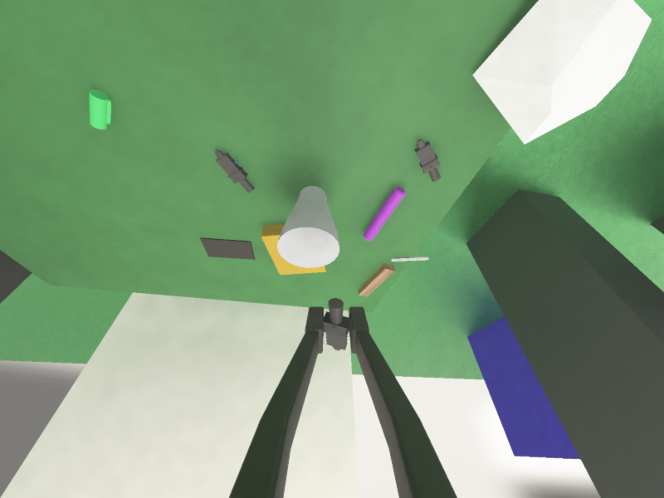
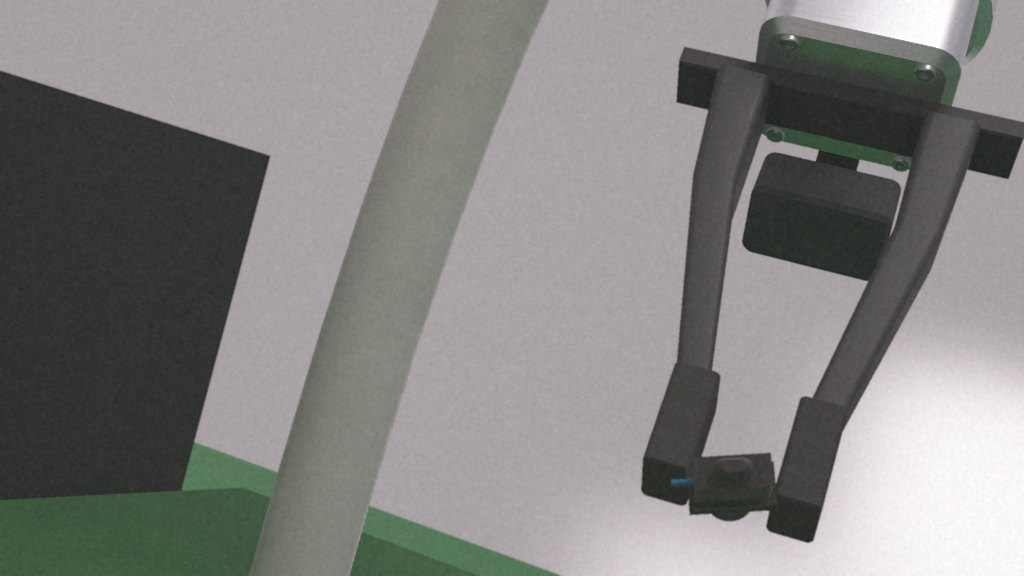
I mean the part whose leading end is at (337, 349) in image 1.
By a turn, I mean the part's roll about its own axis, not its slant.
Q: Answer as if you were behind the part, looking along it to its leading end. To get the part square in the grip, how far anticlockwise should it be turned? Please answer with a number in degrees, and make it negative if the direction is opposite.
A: 20.0

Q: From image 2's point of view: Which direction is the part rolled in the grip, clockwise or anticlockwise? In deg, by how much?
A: Anticlockwise, 20.0°
